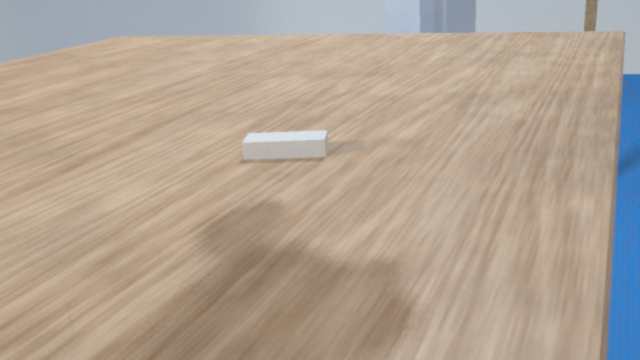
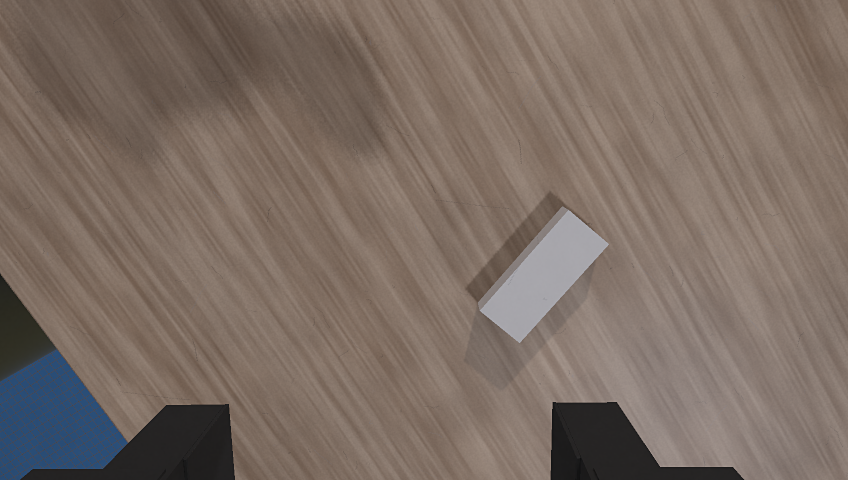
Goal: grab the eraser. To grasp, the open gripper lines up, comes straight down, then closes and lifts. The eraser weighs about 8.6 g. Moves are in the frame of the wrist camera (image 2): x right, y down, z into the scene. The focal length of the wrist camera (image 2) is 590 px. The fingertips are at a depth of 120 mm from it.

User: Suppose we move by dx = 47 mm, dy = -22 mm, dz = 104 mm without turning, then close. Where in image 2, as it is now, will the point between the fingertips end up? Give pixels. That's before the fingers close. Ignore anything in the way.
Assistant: [530, 293]

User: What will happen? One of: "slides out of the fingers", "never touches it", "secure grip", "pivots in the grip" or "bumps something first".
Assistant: secure grip

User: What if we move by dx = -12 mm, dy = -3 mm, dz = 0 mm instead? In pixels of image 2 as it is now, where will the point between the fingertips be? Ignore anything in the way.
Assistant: [330, 432]

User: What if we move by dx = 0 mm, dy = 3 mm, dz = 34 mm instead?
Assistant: [398, 414]

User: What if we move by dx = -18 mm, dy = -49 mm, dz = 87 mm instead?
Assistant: [353, 221]

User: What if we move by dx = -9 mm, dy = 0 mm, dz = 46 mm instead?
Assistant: [369, 390]

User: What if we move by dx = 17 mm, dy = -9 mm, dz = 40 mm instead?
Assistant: [460, 363]
